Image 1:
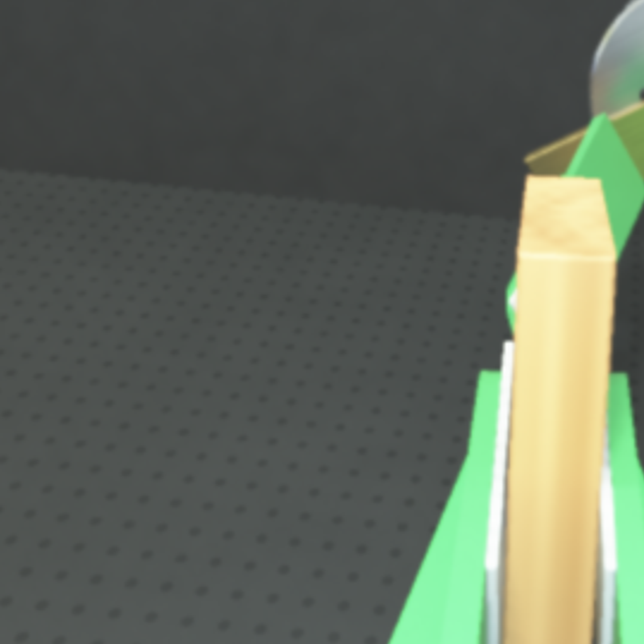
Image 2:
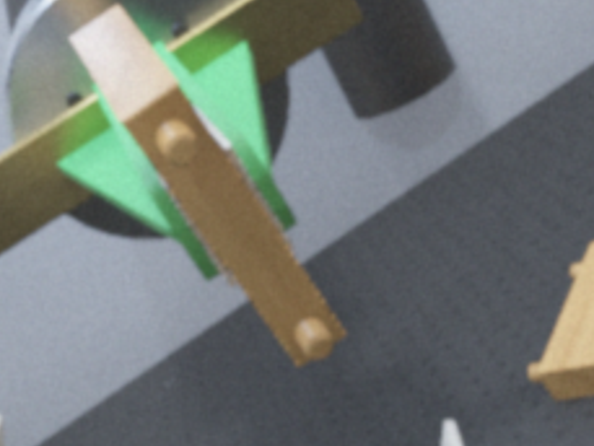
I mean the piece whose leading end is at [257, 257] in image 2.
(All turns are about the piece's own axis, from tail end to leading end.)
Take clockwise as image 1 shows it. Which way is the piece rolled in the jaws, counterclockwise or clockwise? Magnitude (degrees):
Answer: clockwise, 2 deg
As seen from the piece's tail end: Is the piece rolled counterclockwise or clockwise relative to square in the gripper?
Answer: clockwise
